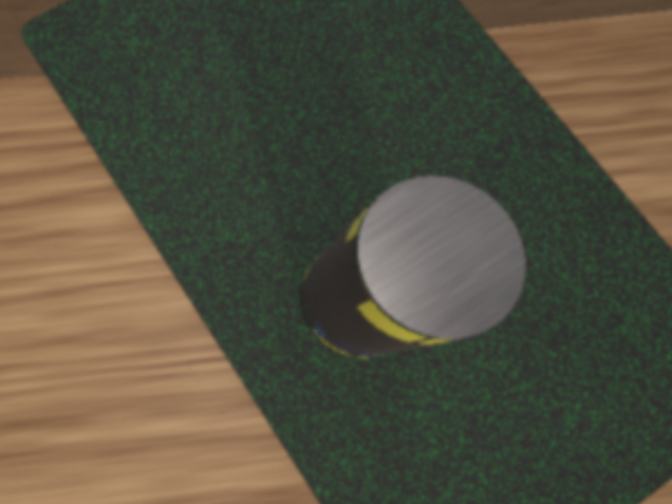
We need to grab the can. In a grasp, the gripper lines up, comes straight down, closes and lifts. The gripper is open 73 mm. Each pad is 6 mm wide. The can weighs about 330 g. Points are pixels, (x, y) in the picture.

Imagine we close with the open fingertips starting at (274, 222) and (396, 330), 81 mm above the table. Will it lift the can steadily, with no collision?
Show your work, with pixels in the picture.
Way in: a finger hits the can at (441, 320).
Answer: No
